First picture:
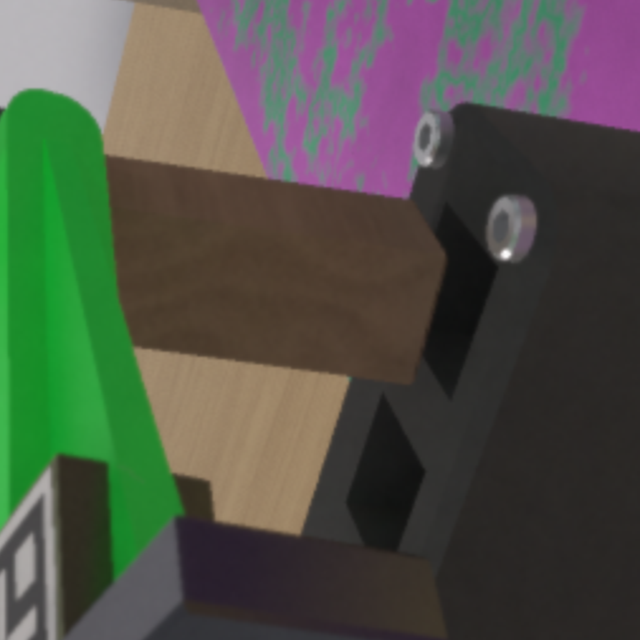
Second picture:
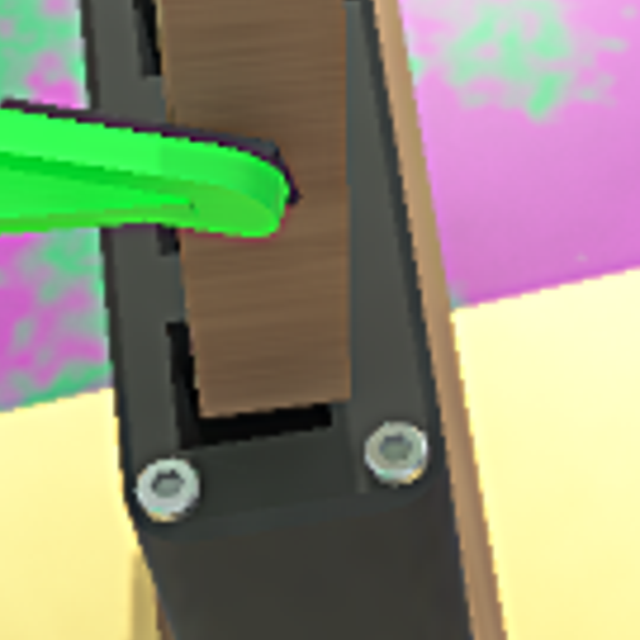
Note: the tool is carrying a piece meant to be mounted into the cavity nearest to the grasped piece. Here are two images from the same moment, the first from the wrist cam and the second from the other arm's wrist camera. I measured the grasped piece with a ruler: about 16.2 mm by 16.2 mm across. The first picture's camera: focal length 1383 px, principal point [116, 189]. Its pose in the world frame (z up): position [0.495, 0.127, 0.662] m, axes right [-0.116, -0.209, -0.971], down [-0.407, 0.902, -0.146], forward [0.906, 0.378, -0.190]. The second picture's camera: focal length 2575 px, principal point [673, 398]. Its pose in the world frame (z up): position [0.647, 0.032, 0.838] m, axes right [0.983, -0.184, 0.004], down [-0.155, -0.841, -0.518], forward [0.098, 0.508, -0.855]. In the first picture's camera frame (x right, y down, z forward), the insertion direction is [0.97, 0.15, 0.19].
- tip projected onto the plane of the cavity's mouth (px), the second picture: [270, 365]
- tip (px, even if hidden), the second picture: [266, 352]
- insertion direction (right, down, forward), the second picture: [0.00, 0.52, 0.86]
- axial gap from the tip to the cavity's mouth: 3 mm
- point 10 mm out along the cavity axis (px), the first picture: [366, 287]
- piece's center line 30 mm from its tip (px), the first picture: [161, 254]
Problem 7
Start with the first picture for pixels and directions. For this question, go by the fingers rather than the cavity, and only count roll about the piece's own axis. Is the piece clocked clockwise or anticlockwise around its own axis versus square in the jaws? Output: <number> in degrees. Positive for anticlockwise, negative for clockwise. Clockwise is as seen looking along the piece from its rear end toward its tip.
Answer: 23.8
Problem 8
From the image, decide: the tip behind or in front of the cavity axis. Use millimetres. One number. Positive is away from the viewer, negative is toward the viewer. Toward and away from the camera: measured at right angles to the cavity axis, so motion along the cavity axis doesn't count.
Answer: 3
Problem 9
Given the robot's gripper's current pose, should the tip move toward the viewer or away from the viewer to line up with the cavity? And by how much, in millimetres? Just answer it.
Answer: toward, 3 mm
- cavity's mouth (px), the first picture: [448, 298]
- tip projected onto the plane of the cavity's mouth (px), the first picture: [439, 293]
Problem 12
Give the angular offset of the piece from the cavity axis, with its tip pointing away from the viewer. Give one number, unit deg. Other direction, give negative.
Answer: -6.5
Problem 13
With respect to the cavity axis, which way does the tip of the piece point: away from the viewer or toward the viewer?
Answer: toward
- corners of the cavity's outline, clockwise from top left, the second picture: [165, 323], [315, 300], [333, 426], [178, 451]
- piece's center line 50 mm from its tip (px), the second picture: [249, 45]
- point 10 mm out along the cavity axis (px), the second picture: [235, 325]
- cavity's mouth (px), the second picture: [248, 374]
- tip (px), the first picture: [416, 290]
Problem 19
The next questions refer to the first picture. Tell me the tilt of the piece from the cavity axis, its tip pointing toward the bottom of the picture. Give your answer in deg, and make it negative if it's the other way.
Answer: 0.0
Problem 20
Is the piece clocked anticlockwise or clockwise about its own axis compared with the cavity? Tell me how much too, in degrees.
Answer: anticlockwise, 1.8°
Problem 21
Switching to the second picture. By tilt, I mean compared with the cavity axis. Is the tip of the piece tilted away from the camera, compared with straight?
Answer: No
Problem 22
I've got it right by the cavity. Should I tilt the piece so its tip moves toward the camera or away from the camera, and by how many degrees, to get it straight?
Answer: Tip away from the camera, 2.1°
